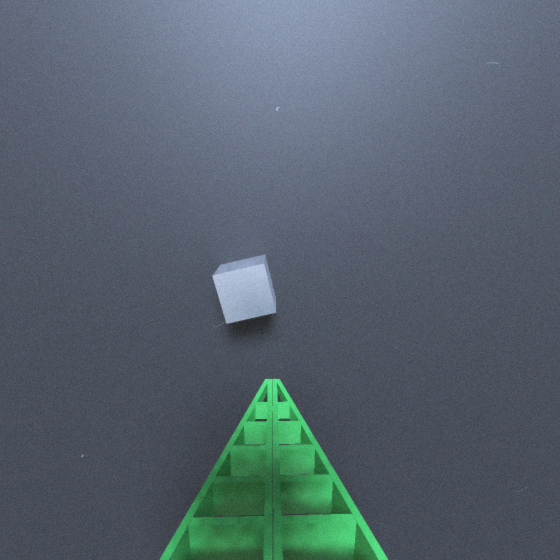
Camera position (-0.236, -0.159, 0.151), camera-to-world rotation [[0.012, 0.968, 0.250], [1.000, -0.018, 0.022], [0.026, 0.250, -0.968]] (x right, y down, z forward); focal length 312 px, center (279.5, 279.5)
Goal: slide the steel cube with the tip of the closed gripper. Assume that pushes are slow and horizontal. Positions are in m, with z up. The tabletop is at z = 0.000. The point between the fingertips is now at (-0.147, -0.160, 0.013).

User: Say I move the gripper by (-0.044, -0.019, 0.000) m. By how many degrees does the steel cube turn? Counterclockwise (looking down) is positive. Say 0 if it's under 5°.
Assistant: -26

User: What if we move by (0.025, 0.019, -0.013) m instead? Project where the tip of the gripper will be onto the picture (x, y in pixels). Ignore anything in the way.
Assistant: (307, 408)

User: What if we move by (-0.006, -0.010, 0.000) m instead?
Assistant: (251, 371)

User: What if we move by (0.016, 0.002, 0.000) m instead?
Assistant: (277, 410)

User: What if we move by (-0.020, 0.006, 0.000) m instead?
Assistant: (283, 345)
